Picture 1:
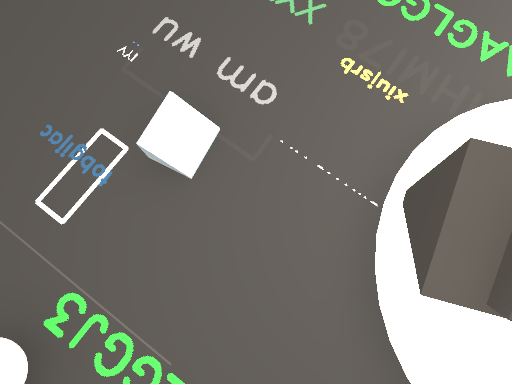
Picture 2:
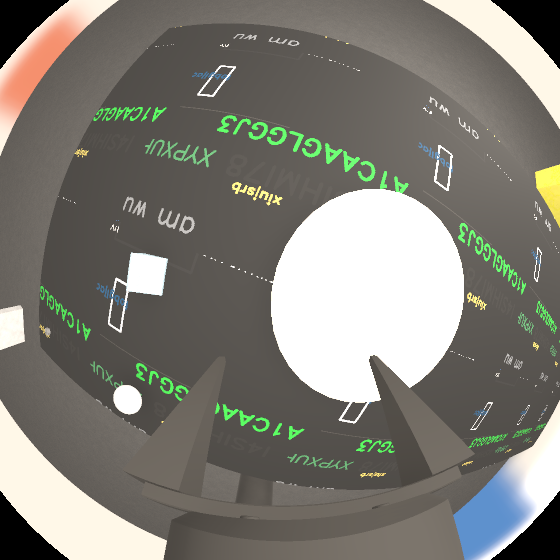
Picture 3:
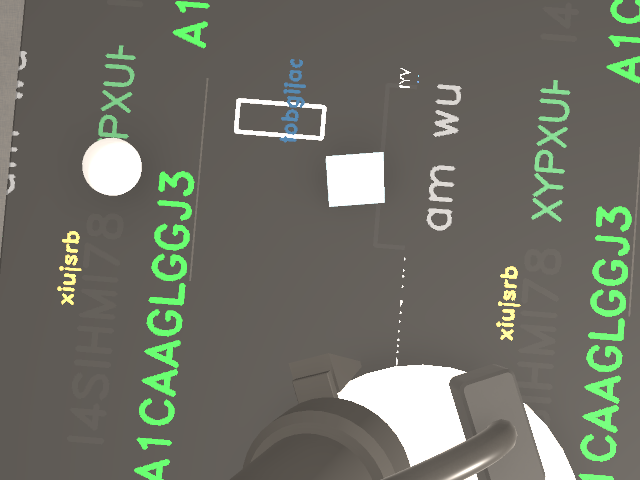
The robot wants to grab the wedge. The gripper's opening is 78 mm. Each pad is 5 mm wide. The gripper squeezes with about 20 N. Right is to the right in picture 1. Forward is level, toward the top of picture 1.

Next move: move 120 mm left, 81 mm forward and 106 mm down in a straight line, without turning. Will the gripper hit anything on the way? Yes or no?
Yes
